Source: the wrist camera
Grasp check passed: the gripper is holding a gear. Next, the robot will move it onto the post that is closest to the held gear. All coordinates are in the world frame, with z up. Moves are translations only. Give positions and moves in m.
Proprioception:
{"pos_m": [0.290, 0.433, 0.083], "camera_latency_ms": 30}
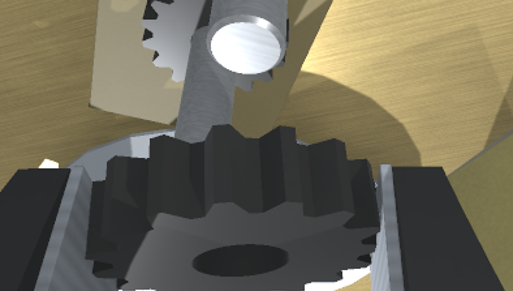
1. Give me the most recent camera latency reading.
30 ms
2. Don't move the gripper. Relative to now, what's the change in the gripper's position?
[0.000, 0.000, 0.000]
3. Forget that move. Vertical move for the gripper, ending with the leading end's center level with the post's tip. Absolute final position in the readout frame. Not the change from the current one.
[0.290, 0.433, 0.064]
